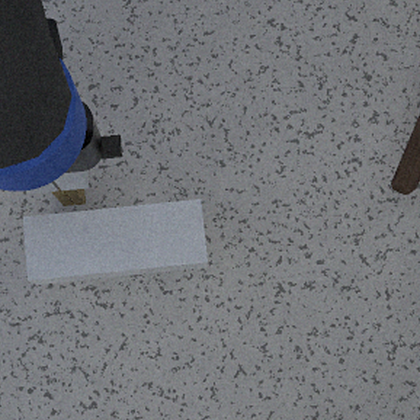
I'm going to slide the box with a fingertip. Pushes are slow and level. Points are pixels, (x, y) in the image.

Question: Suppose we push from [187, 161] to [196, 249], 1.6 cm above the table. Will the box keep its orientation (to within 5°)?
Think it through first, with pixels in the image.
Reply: In the image, it goes mostly down.
The center of mass is at [117, 242].
The push's line passes right of the center of mass.
Pushing down, right of the center of mass, turns it clockwise.
Answer: No
